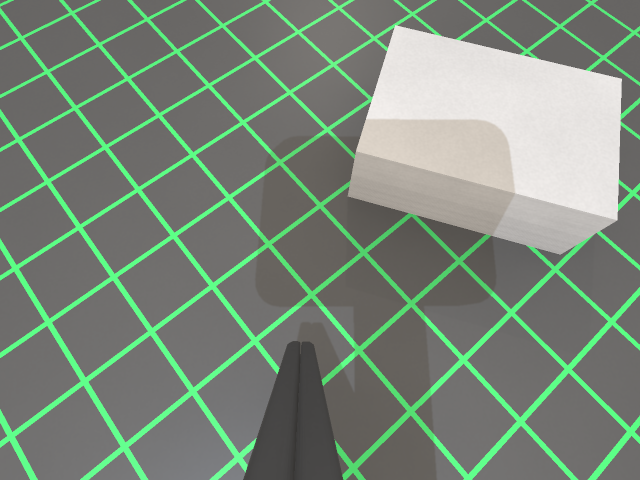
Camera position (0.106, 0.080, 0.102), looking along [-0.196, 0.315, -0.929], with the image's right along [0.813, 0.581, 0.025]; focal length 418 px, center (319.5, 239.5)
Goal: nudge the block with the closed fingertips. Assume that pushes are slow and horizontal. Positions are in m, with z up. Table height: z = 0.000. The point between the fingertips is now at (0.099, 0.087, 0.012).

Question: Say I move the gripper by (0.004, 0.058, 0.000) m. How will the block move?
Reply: It slides along with almost no turn.
